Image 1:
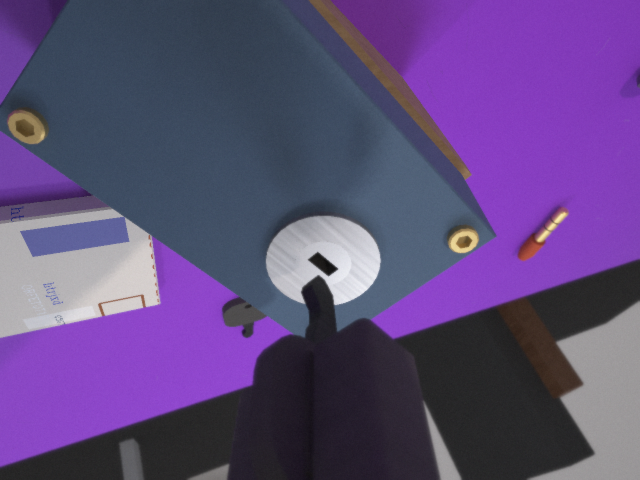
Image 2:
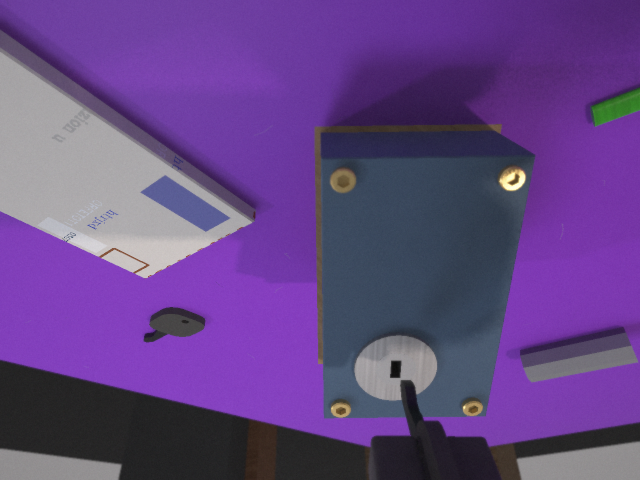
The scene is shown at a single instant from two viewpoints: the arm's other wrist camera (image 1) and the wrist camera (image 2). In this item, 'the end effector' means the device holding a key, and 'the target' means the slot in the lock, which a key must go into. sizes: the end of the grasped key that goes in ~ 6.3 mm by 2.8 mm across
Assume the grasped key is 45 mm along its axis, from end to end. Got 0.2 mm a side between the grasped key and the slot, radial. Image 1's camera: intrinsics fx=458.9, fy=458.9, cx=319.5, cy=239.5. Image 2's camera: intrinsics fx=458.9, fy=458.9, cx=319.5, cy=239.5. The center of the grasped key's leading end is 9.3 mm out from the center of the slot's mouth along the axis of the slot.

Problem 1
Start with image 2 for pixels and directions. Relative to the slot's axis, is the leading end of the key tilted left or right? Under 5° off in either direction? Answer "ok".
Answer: ok
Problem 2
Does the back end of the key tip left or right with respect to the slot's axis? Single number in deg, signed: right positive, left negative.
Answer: +1
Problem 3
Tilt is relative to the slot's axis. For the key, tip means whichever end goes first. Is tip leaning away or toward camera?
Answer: toward
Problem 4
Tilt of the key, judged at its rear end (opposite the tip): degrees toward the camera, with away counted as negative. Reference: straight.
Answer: -2°
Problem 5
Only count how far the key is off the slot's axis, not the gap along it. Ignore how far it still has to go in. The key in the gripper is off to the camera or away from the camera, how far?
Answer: To the camera, 2.9 mm.
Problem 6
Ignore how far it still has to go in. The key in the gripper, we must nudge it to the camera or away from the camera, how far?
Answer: Away from the camera, 2.9 mm.
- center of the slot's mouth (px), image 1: (323, 264)
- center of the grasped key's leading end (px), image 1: (316, 281)
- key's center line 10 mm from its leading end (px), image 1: (318, 316)
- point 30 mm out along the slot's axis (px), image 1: (325, 375)
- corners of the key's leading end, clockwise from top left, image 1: (308, 282), (318, 274), (324, 279), (314, 287)
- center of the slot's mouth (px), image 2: (395, 369)
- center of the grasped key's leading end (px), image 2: (405, 382)
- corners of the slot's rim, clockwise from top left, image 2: (391, 360), (401, 360), (400, 377), (389, 377)
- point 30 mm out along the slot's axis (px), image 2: (414, 452)
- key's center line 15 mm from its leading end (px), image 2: (417, 425)
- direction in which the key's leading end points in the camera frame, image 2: [-0.03, -0.45, 0.89]
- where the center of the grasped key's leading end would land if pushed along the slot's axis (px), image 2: (400, 360)
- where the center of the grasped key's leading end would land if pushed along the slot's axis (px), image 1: (316, 253)
